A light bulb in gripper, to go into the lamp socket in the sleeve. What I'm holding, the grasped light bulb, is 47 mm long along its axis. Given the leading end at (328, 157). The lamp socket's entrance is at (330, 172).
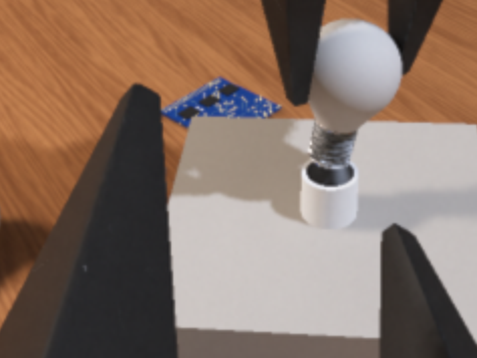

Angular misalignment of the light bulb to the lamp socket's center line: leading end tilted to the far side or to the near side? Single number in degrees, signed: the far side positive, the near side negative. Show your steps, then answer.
If it were straight, the light bulb would be seen about 54° from end-on
It's seen about 57° from end-on
Its top leans 57 - 54 = 3° to the far side, so its leading end points to the near side
So: -3
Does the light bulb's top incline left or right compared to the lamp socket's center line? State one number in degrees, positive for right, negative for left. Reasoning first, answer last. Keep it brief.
Leading end at (328, 157)
30 mm back along its center line: (348, 75)
If it were straight, that would be at (331, 76)
The difference has a component of 17.3 px right
At about 3.35 px/mm, that's 17.3 / 3.35 = 5.2 mm
Its top leans asin(5.2 / 30) = 10° that way, so its leading end points left
So: +10
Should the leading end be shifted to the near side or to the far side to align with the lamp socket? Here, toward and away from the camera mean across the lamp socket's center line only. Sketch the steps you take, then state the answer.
Leading end at (328, 157), lamp socket at (330, 172)
Gap along the axis ≈ 2.5 mm
Pushed straight in, it lands at (328, 163)
Its miss has a component of 8.3 px to the far side
Scale that way ≈ 1.9 px/mm
Offset = 8.3 / 1.9 = 4.4 mm
So: near side
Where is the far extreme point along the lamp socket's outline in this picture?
(330, 157)
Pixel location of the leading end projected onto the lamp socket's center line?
(330, 165)
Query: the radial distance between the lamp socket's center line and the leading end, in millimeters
4.4
